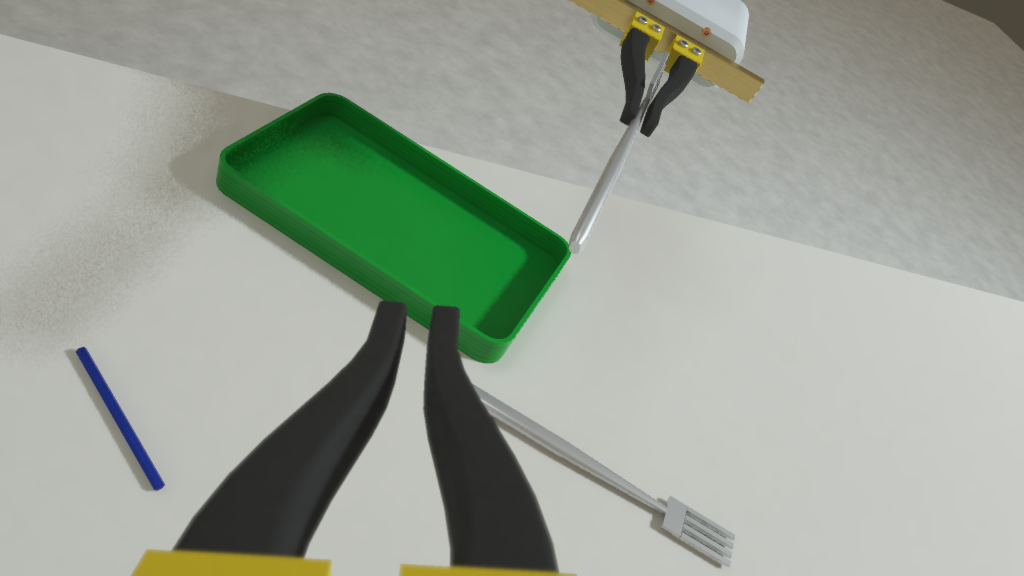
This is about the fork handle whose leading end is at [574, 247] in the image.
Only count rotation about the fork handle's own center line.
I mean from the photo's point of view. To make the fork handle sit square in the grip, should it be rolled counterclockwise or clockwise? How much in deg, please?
clockwise, 15°

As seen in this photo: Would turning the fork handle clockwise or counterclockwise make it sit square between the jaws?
clockwise
